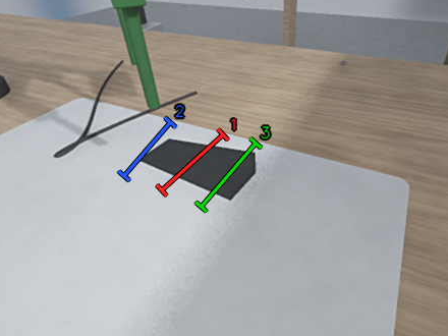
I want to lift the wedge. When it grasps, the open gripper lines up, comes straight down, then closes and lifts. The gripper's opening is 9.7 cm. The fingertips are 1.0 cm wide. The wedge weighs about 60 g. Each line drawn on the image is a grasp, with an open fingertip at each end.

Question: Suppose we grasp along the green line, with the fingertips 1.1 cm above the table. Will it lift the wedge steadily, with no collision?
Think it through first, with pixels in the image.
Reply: Open fingertips: (201, 206) and (255, 143)
Way in: clear.
The fingers overlap it by 1.2 cm from their tips.
Width at the pads: 4.2 cm
Once gripped, the pads press on it head-on.
Weight: about 60 g
Center of mass: (206, 164), 2.8 cm horizontally from the middle of where it's gripped
The pads can hold that.
Answer: Yes
